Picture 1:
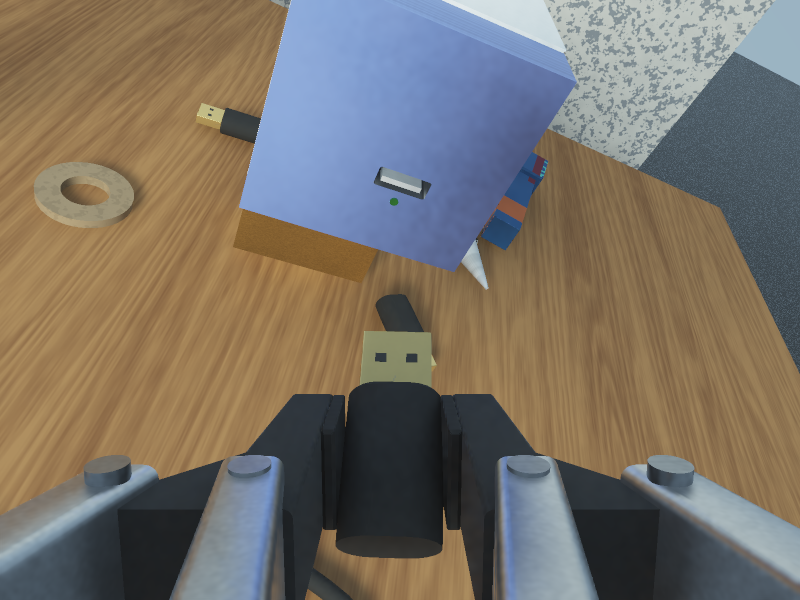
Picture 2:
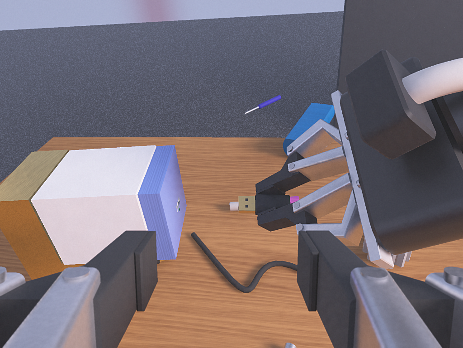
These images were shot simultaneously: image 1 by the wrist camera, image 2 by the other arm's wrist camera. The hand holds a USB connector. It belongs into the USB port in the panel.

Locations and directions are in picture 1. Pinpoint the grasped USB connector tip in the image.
x=397, y=338

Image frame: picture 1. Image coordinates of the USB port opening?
x=402, y=183

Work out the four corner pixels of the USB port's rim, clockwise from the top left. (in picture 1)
x=380, y=166, x=432, y=183, x=423, y=200, x=372, y=183

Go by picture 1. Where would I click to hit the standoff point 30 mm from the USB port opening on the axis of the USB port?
x=403, y=275

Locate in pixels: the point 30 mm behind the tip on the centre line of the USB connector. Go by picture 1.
x=390, y=504

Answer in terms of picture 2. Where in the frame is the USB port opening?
x=178, y=203

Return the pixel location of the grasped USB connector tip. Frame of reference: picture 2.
x=238, y=204

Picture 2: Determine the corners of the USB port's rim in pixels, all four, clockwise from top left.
x=178, y=195, x=180, y=200, x=177, y=212, x=176, y=206

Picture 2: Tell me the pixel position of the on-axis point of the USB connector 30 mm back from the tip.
x=280, y=205

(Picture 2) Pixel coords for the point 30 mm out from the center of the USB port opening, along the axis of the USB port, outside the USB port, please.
x=220, y=201

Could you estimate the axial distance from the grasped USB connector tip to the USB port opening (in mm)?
42.7 mm

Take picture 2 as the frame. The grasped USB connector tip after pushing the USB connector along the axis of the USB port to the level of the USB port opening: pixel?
x=179, y=207

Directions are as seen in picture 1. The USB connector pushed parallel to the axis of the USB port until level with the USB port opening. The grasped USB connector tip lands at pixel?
x=398, y=195

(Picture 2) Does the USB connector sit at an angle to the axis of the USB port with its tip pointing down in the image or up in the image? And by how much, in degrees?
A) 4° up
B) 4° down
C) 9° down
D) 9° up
A

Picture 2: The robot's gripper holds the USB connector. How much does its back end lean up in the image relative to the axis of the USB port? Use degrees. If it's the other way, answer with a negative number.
-4

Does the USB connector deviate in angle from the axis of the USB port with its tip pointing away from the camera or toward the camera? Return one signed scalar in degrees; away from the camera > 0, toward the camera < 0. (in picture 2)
-3

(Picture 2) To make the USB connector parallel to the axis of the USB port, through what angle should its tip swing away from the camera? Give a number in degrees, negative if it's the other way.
3

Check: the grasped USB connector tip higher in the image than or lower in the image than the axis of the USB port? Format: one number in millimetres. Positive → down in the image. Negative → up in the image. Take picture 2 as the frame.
2.5

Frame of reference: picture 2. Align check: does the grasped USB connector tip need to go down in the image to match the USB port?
No

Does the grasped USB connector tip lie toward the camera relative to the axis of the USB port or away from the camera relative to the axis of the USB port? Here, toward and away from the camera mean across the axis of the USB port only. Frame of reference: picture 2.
Away

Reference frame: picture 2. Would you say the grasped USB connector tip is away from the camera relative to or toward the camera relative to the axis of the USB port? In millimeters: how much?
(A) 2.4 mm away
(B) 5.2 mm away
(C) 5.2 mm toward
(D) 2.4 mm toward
A

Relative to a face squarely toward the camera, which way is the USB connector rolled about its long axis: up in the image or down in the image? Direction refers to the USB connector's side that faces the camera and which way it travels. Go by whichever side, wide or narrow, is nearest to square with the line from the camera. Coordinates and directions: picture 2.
Up

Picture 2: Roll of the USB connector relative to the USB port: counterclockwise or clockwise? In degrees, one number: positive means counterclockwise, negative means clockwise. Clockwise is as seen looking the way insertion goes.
22

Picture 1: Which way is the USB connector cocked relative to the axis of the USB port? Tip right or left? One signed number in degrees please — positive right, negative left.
2

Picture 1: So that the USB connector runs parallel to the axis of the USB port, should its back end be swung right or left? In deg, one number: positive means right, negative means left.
2
